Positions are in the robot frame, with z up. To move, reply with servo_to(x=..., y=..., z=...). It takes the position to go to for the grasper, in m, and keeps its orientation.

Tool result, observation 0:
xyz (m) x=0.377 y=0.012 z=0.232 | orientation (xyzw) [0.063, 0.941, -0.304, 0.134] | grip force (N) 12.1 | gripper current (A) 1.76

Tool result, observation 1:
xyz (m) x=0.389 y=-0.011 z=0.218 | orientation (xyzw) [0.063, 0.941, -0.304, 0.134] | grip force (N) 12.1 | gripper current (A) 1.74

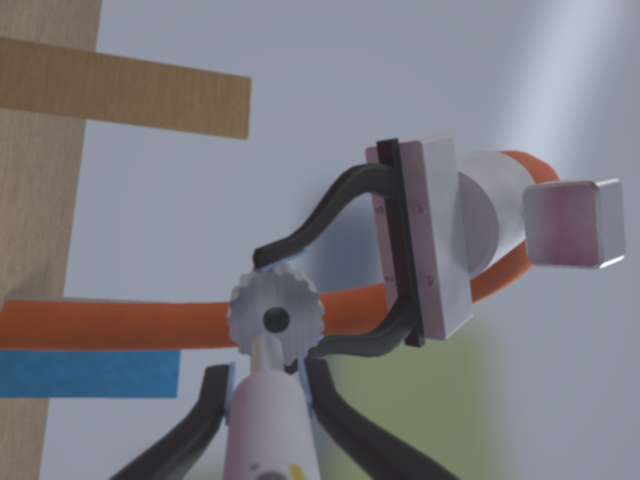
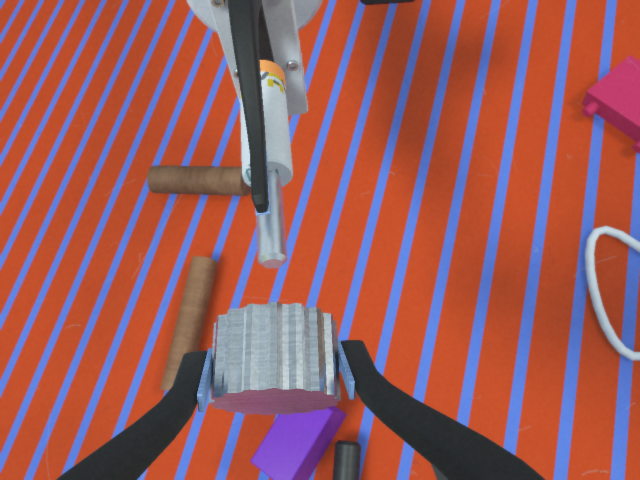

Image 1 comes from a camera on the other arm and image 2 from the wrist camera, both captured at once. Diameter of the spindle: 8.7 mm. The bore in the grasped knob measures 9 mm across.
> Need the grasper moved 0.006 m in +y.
servo_to(x=0.389, y=-0.005, z=0.218)
